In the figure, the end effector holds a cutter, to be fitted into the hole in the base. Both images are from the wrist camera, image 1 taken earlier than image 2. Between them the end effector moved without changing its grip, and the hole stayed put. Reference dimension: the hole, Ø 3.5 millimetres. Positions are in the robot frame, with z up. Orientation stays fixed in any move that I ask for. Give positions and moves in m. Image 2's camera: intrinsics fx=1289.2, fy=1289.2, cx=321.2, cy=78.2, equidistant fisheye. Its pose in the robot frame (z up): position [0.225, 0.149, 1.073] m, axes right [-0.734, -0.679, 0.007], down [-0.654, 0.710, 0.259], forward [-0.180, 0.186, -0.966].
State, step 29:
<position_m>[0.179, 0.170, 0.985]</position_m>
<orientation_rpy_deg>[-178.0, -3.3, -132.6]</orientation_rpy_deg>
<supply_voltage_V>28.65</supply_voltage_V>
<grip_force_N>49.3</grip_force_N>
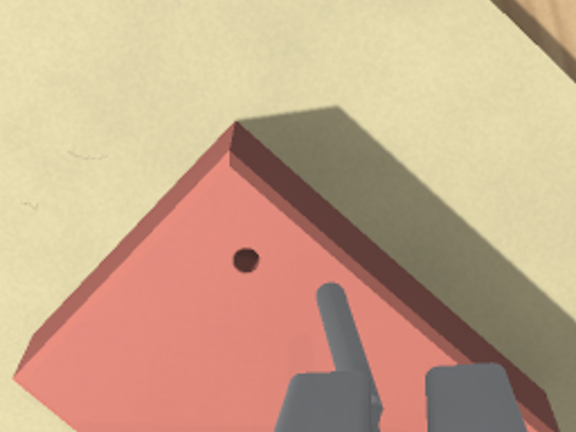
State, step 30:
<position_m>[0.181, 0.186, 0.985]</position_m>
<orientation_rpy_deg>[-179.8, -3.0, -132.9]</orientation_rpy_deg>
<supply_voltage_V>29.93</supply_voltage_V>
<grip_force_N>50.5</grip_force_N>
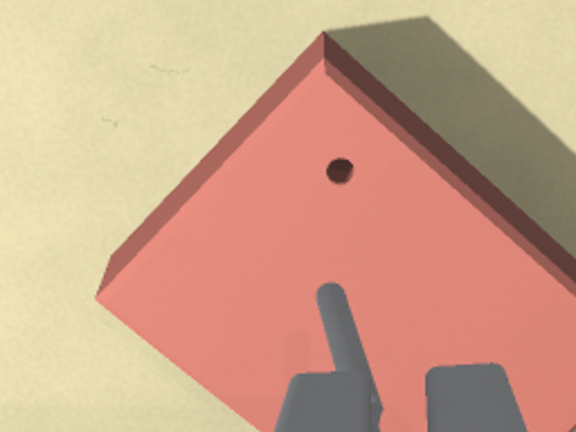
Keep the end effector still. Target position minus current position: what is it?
[0.000, 0.000, 0.000]
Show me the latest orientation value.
[-179.8, -3.0, -132.9]
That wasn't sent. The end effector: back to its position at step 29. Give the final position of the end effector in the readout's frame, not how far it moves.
[0.179, 0.170, 0.985]
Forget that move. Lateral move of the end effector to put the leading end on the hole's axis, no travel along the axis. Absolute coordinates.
[0.182, 0.182, 0.985]
